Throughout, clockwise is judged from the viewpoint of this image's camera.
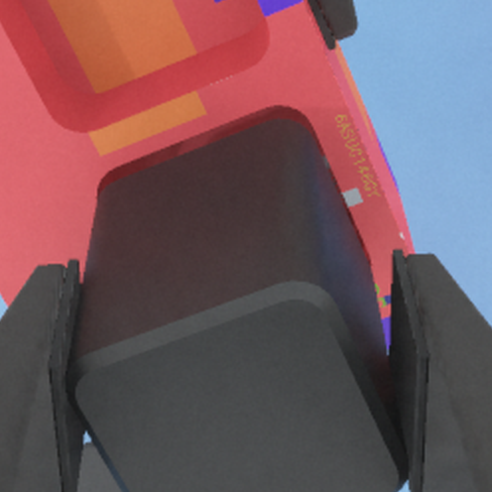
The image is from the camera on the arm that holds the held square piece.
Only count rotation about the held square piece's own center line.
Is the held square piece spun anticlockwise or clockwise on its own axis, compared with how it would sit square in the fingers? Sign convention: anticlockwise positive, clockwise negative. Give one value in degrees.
22
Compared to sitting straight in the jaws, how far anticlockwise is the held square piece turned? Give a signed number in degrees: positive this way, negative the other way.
22
